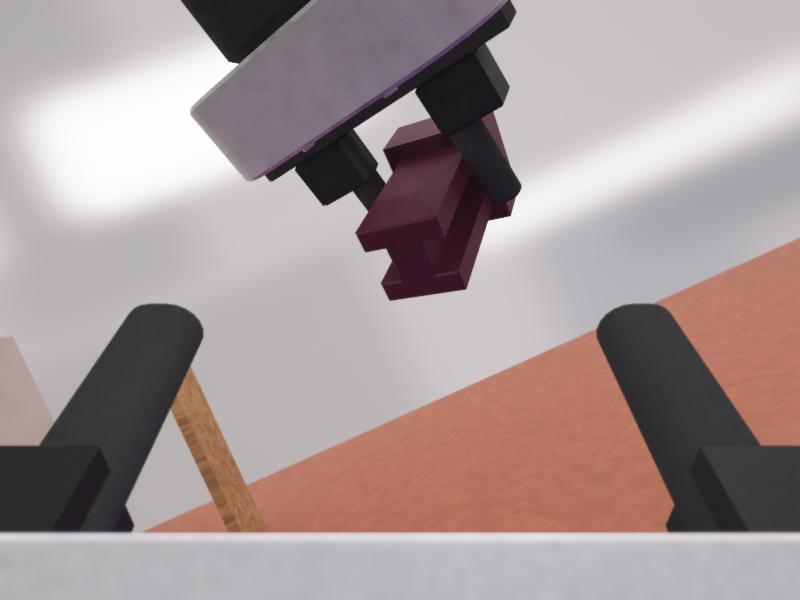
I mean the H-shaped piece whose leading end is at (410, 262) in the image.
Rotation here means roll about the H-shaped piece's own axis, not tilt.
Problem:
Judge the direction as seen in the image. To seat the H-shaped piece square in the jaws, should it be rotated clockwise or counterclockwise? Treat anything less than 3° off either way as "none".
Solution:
counterclockwise
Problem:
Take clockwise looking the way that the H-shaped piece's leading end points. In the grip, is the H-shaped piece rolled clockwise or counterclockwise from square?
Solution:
counterclockwise
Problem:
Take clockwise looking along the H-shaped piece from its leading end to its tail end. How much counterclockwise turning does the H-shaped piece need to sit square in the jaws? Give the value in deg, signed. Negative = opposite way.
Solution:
13.2
